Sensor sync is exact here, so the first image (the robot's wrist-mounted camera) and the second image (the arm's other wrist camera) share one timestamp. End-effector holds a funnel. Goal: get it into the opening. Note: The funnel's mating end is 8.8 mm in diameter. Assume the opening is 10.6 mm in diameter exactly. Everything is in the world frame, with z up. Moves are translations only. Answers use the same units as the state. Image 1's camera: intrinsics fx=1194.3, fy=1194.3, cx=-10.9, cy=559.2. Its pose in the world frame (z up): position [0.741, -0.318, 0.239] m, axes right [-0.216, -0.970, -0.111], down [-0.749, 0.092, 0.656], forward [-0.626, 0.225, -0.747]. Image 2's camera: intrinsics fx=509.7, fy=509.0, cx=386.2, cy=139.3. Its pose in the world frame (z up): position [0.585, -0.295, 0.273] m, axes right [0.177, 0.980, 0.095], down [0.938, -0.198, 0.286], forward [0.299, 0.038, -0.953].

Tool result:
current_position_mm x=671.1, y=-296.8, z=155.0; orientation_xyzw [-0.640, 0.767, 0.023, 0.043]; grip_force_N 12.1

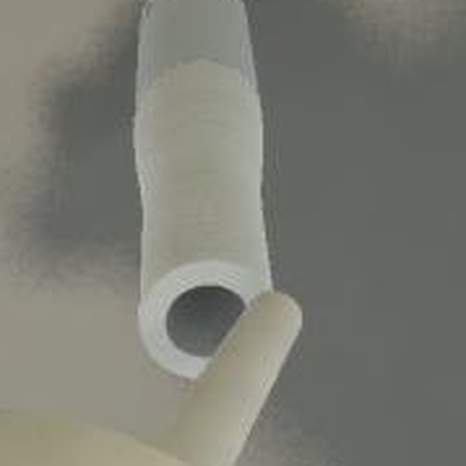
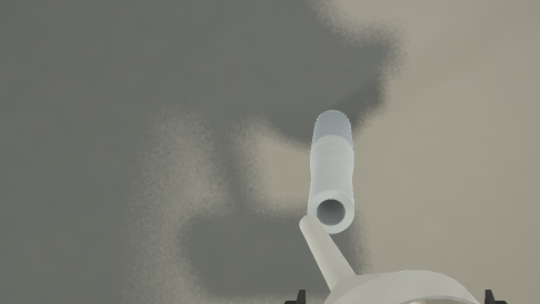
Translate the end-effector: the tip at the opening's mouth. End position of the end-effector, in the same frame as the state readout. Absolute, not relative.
x=670.1, y=-288.5, z=152.0
